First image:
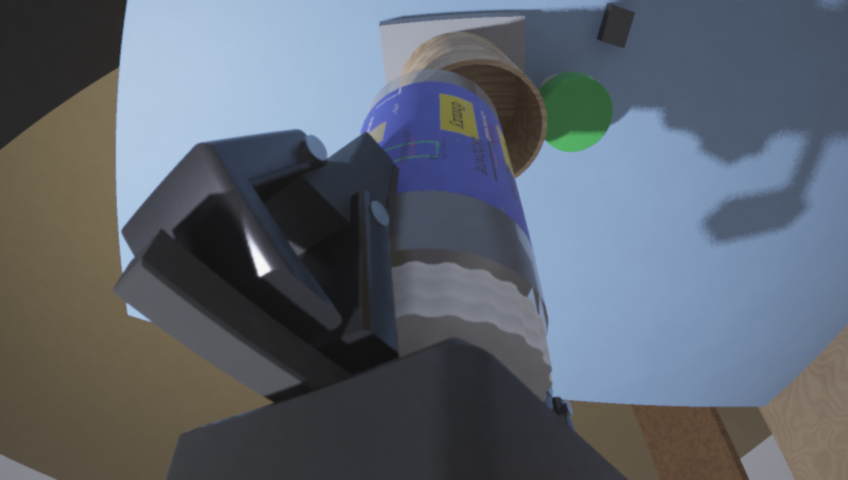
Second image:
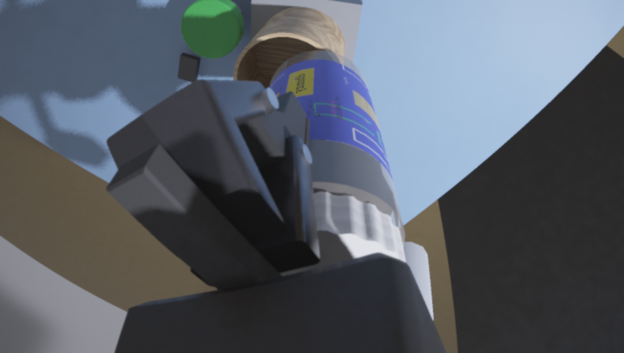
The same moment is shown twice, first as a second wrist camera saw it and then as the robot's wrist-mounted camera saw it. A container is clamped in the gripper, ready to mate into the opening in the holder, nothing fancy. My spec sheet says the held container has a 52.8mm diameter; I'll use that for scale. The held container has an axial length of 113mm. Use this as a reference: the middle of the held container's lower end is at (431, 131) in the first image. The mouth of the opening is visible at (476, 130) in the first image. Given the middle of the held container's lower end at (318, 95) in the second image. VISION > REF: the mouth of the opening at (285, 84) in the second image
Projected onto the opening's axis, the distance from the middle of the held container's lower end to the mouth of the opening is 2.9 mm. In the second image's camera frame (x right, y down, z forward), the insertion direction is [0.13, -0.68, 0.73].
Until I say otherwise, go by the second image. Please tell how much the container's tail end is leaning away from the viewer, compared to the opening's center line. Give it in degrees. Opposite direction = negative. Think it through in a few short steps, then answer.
If it were straight, the container would be seen about 29° from end-on
It's seen about 26° from end-on
Its tail end leans 29 - 26 = 3° toward the viewer, so its leading end points away from the viewer
So: -3
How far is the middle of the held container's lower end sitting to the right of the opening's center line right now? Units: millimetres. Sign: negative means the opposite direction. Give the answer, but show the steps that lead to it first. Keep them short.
Leading end at (318, 95), opening at (285, 84)
Gap along the axis ≈ 2.9 mm
Pushed straight in, it lands at (319, 93)
Its miss has a component of 34.4 px to the right
Scale that way ≈ 1.85 px/mm
Offset = 34.4 / 1.85 = 18.6 mm
So: 18.6
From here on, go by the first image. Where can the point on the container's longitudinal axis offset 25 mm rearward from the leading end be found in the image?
(431, 163)
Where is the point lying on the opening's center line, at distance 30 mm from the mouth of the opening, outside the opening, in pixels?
(492, 164)
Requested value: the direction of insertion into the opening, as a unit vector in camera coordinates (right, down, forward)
[-0.07, -0.60, 0.80]
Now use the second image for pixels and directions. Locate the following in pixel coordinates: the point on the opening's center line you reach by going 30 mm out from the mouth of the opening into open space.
(273, 113)
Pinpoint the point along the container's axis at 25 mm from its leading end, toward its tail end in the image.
(318, 119)
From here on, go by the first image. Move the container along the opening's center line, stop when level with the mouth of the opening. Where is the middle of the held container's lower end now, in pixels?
(431, 128)
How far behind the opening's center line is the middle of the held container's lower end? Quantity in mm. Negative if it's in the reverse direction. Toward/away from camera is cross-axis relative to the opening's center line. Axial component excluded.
-7.2
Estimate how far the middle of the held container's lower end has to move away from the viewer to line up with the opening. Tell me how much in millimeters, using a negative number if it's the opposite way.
7.2
